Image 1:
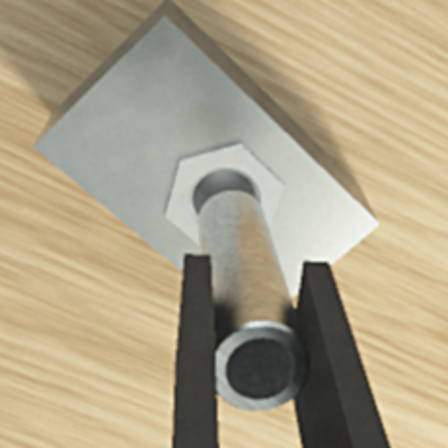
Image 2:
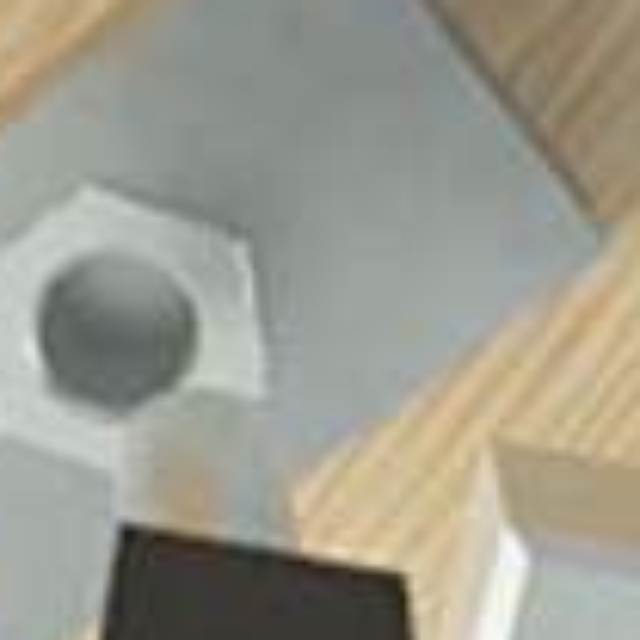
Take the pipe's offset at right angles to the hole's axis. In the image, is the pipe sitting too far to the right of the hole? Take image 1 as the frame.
Yes
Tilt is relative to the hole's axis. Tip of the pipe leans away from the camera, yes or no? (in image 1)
Yes
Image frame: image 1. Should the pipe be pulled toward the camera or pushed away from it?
pushed
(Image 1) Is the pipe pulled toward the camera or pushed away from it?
pulled
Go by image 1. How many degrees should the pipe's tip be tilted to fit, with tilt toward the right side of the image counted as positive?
2°
